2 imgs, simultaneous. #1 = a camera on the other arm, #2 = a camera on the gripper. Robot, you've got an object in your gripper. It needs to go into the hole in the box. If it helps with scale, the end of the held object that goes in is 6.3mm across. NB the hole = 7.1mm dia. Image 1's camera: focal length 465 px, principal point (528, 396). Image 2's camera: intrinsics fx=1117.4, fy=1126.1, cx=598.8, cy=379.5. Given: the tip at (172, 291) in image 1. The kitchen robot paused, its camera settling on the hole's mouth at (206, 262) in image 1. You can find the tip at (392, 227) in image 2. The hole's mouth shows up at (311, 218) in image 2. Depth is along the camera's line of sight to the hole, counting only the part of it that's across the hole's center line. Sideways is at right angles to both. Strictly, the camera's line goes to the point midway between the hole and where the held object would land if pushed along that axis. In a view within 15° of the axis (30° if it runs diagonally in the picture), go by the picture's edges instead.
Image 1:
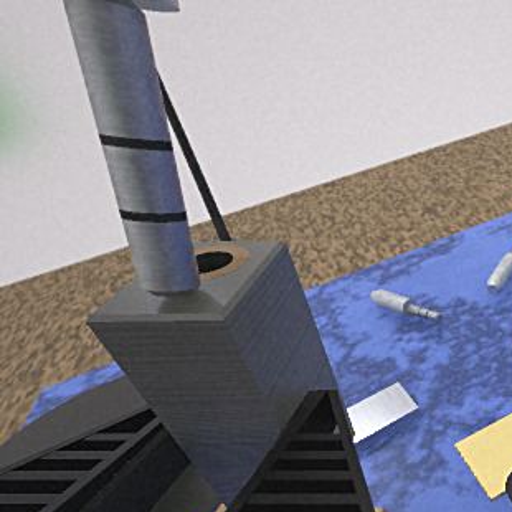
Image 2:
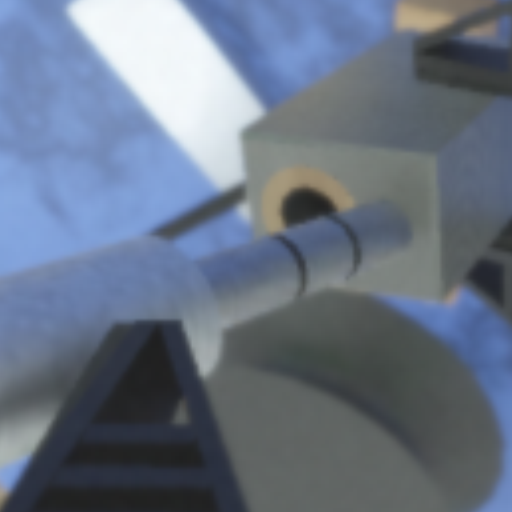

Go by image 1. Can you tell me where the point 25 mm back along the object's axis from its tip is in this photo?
(116, 54)

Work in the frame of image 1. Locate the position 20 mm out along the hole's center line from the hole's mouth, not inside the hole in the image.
(125, 101)

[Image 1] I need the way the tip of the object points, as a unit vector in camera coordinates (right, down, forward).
[-0.12, 0.88, 0.46]

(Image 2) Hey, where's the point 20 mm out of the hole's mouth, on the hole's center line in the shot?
(212, 302)

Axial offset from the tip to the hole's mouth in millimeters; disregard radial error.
0.8 mm

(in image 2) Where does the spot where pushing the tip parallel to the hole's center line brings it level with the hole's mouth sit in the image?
(395, 224)

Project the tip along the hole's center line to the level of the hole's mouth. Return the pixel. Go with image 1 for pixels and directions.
(176, 297)

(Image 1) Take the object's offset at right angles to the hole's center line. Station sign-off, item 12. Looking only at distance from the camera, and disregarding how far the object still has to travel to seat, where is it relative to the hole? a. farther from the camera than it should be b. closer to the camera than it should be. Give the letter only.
b

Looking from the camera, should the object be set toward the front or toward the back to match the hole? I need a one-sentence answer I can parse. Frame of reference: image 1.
It should be set toward the back.

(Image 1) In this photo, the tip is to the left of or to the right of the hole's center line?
Left

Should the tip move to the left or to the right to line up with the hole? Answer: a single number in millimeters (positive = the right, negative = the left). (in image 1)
+5.2

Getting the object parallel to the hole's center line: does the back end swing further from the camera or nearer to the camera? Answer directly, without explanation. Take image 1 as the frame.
Nearer

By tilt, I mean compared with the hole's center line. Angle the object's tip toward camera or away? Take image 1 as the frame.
away

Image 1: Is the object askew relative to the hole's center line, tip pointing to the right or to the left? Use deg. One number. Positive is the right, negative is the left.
-14

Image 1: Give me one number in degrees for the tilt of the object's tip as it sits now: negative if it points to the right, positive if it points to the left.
+14°

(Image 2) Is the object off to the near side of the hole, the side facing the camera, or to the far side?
near

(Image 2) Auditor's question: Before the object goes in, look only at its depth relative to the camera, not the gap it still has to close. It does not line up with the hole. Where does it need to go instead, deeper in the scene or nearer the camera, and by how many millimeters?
Deeper in the scene, 7.4 mm
